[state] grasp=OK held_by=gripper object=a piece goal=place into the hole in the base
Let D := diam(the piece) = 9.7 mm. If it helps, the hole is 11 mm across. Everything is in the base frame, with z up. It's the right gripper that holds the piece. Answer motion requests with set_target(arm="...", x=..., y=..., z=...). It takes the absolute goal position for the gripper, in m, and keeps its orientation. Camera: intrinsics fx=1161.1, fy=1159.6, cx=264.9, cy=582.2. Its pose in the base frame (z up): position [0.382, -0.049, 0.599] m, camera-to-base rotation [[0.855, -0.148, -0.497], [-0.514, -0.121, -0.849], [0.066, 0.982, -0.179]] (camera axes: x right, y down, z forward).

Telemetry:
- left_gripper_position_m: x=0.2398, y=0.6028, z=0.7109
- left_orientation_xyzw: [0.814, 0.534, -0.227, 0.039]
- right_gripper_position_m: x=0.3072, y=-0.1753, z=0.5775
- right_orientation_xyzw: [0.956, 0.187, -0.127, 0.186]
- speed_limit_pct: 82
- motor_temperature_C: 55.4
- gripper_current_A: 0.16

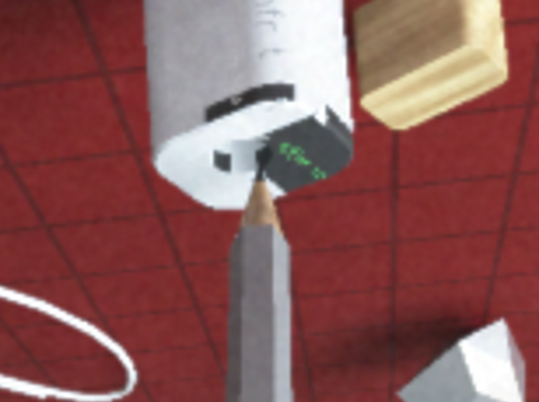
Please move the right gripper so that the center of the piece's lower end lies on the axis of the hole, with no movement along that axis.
set_target(arm="right", x=0.3065, y=-0.1702, z=0.5775)
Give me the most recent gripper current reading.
0.16 A
